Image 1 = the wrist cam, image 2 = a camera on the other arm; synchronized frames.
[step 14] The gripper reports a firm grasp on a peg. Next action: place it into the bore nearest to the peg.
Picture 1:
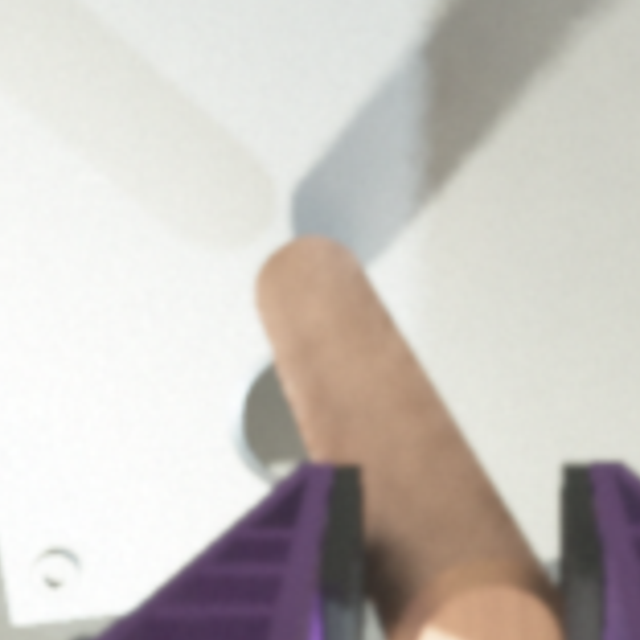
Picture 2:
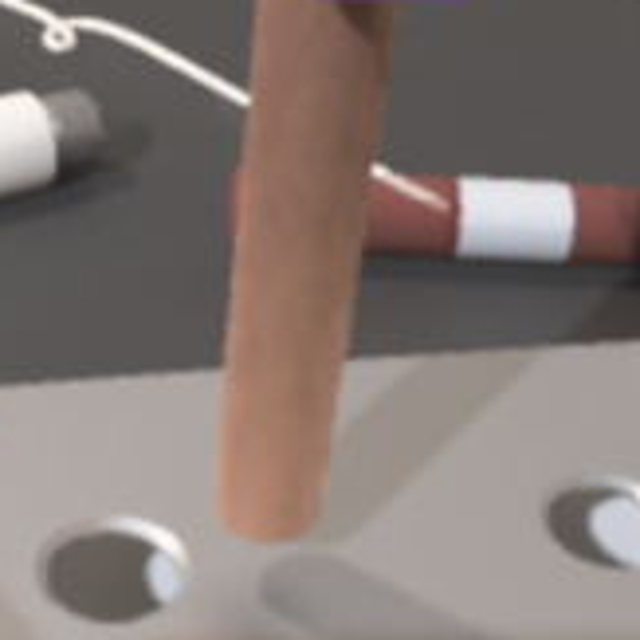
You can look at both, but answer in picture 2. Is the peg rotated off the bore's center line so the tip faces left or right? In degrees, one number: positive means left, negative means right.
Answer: 0
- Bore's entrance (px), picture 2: [112, 568]
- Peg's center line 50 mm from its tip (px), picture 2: [308, 162]
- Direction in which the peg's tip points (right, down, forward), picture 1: [-0.20, -0.35, 0.92]
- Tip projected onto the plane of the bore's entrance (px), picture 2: [259, 565]
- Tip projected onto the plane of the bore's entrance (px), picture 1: [308, 268]
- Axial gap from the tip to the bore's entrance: 8.8 mm
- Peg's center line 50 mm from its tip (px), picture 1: [390, 452]
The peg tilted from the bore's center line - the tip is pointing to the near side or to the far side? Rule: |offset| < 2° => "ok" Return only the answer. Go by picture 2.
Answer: Far side
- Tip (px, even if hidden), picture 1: [309, 289]
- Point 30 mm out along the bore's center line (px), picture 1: [313, 517]
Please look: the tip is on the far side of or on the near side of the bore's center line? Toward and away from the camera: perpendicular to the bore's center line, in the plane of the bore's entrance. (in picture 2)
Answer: Far side
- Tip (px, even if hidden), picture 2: [265, 510]
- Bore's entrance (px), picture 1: [309, 420]
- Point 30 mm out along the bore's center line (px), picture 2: [119, 364]
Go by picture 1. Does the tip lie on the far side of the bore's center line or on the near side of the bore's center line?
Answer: Near side
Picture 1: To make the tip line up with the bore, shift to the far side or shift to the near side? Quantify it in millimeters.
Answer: Far side, 17.3 mm
